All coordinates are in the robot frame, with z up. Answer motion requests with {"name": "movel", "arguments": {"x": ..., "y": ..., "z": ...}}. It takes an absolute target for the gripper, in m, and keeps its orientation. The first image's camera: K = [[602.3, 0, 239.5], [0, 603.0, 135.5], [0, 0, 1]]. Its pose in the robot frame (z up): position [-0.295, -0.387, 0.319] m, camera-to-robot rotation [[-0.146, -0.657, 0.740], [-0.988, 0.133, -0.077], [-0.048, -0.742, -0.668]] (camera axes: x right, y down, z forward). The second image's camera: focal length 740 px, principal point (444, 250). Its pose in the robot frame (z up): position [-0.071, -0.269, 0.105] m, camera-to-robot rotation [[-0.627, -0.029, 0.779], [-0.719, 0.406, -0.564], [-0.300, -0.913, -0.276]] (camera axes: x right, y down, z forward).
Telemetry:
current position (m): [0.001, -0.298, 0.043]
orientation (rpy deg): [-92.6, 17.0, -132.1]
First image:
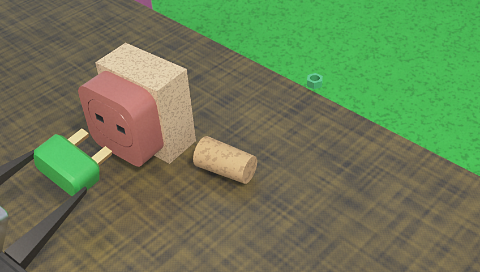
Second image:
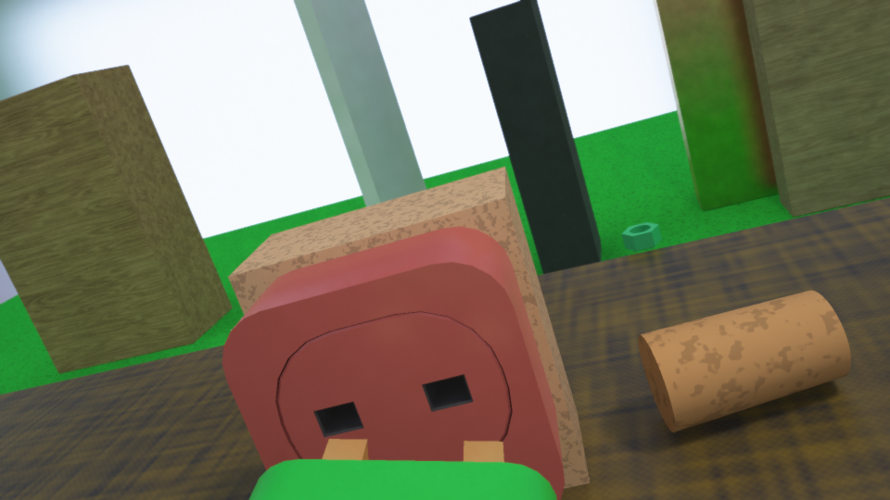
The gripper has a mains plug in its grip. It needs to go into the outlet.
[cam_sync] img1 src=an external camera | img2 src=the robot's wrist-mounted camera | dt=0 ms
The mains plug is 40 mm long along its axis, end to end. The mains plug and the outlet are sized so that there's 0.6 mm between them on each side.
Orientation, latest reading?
[-92.6, 17.0, -132.1]
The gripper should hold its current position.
{"name": "movel", "arguments": {"x": 0.001, "y": -0.298, "z": 0.043}}
